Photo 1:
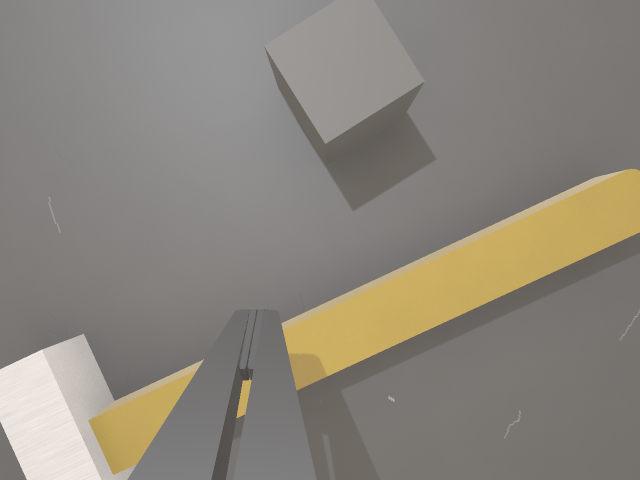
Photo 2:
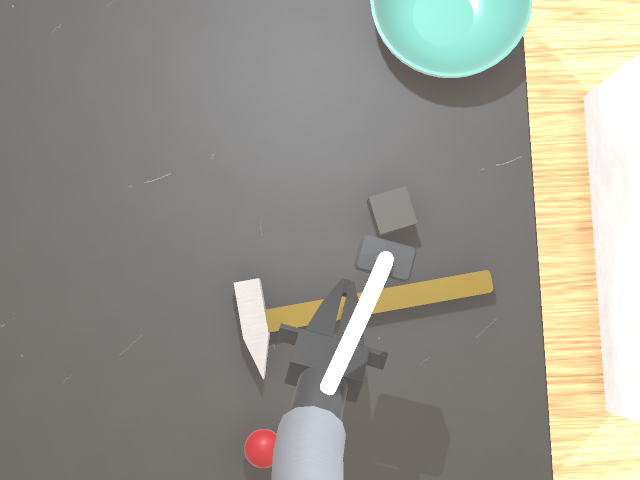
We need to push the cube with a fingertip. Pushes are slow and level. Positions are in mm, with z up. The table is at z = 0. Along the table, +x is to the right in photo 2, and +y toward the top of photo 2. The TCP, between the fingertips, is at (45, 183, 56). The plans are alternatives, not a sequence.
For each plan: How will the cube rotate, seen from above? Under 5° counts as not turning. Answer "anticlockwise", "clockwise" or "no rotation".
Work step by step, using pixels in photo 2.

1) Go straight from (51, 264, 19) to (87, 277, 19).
Center of mass: (391, 212)
Path: (351, 206) to (385, 194)
Looking along the push, its line passes 19 mm left of the center of mass.
Pushing on the left turns it clockwise.
Answer: clockwise

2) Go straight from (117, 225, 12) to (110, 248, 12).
Center of mass: (391, 212)
Path: (413, 243) to (407, 222)
Looking along the push, its line passes 14 mm right of the center of mass.
Pushing on the right turns it counterclockwise.
Answer: anticlockwise
